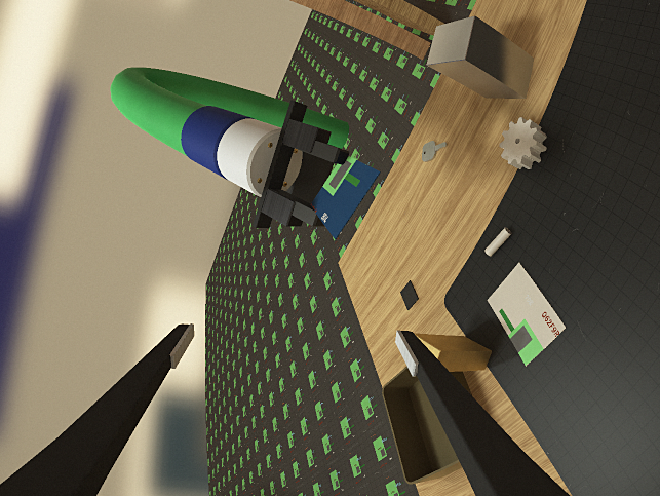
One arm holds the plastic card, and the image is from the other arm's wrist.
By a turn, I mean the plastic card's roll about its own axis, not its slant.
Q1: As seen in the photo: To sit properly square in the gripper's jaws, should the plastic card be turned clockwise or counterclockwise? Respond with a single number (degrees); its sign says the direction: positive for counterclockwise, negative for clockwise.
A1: 16
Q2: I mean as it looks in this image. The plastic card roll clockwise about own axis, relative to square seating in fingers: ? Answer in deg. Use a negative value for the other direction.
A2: 16
